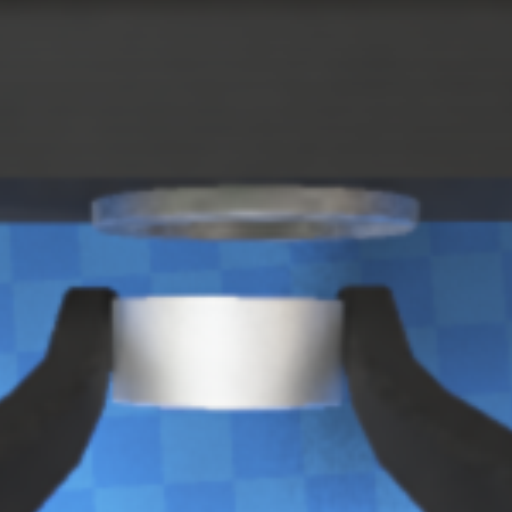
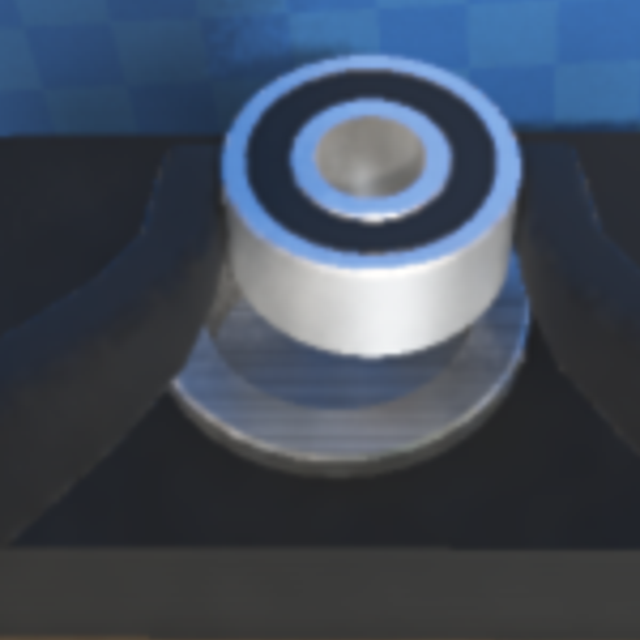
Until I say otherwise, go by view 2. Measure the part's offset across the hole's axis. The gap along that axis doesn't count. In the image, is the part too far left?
No
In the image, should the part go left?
Yes
